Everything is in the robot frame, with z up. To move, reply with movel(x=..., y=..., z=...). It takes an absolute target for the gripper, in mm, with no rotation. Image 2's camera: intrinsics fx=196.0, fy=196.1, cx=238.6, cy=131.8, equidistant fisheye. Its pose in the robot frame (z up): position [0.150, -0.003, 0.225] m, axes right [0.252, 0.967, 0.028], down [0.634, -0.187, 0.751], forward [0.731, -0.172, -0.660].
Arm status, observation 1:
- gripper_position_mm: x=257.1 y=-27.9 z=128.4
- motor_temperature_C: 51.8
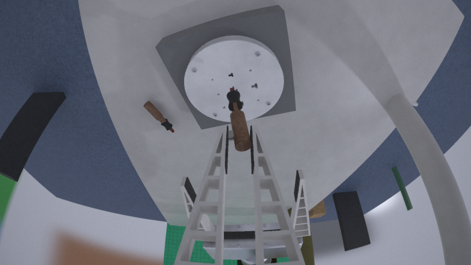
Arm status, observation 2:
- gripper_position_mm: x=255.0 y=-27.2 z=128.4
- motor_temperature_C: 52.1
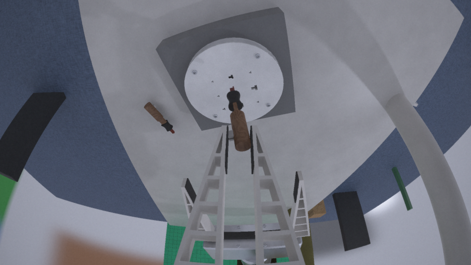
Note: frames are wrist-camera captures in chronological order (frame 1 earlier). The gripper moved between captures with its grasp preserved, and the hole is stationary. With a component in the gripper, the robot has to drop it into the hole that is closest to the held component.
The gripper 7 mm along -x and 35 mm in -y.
movel(x=248.0, y=-62.2, z=128.4)
